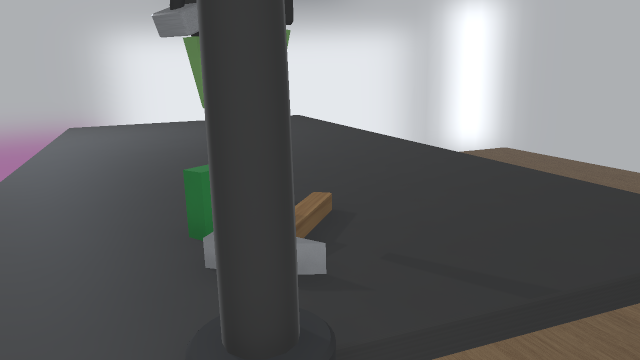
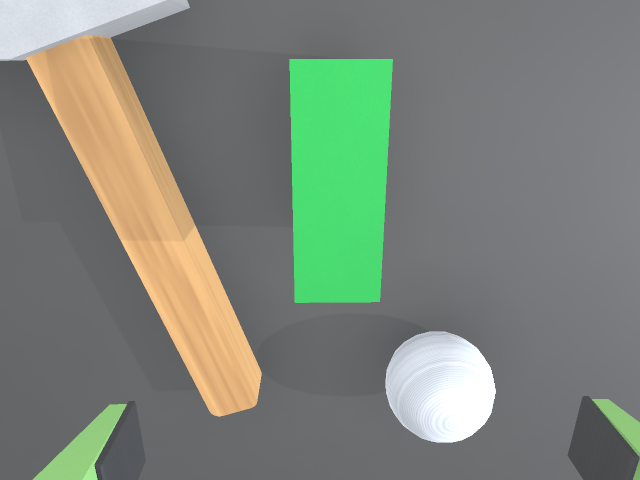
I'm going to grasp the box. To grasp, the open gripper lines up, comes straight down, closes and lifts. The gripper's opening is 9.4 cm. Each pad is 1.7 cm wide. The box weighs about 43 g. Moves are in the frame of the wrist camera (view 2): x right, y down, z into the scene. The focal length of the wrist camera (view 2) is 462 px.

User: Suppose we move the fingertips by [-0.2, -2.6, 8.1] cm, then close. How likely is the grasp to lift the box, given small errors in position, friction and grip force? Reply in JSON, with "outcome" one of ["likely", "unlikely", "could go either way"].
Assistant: {"outcome": "likely"}

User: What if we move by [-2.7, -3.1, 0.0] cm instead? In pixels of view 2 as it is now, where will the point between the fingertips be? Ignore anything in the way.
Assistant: [234, 285]

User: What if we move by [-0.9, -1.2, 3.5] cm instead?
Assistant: [317, 340]

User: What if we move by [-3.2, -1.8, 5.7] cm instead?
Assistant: [251, 306]

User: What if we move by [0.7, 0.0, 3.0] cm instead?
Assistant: [373, 385]

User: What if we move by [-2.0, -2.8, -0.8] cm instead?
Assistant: [263, 306]

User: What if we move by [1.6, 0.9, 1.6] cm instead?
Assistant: [416, 438]

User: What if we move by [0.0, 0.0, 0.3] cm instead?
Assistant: [358, 422]
